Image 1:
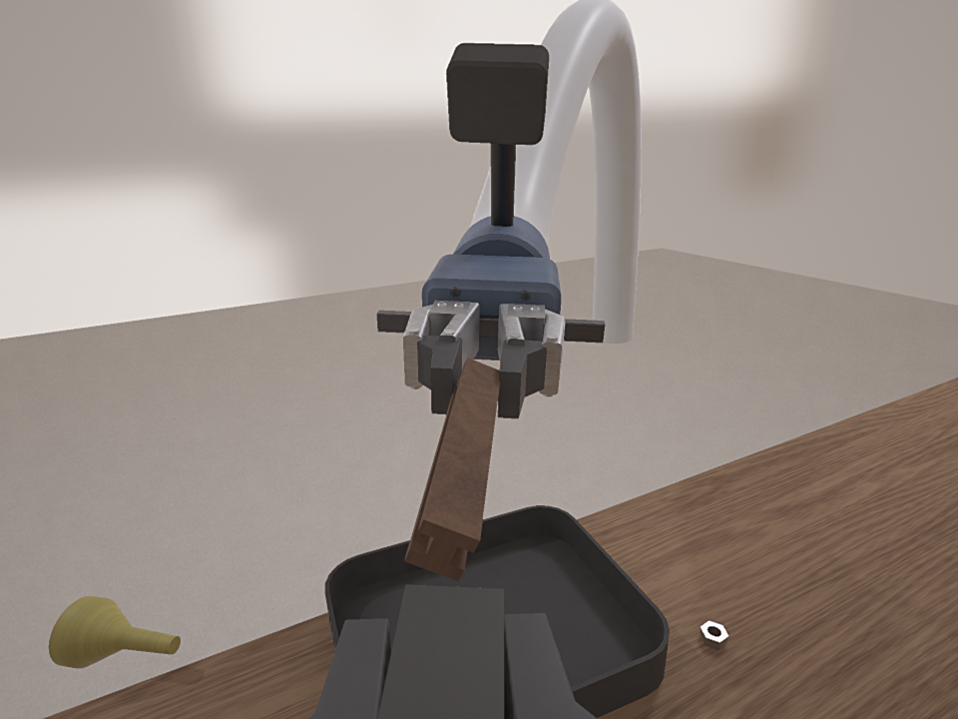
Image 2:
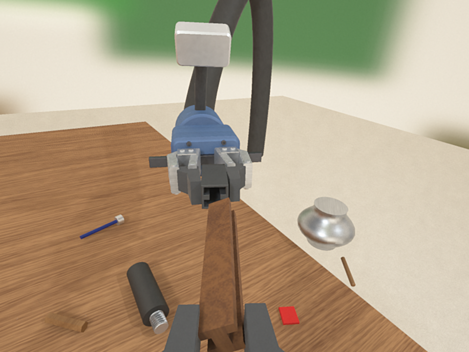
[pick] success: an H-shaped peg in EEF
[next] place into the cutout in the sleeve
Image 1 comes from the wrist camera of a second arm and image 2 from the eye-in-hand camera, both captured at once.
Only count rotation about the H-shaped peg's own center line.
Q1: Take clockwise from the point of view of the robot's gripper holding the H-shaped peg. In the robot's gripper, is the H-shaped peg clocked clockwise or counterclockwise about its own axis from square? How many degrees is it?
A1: Counterclockwise, 21 deg
